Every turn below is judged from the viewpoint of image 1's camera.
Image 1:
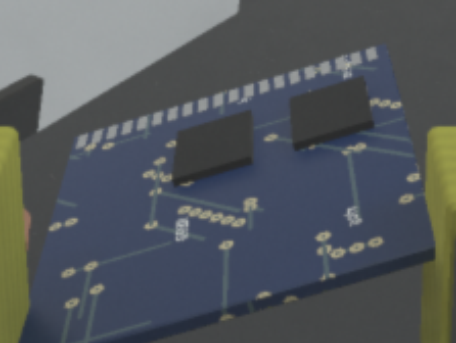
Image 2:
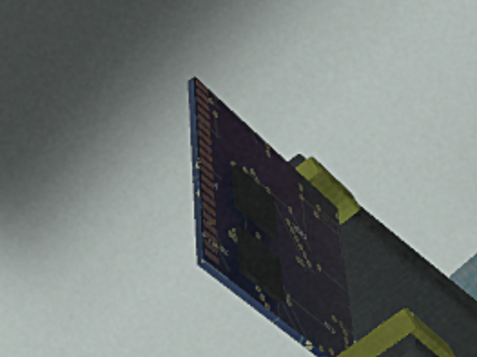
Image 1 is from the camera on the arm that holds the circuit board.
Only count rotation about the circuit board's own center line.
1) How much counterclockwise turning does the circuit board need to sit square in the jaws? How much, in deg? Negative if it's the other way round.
-18
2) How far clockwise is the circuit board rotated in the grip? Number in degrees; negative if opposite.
-18
